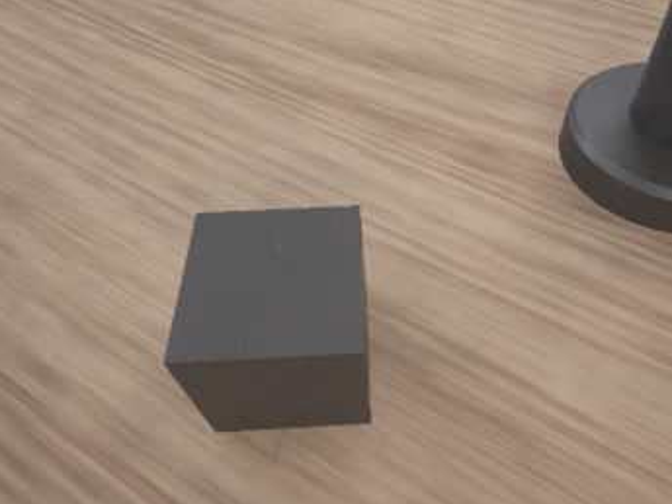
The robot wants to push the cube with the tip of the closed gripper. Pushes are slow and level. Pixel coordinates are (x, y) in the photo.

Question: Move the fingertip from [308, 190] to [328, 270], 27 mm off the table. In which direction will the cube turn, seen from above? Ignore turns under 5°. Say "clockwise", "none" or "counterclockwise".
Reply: clockwise
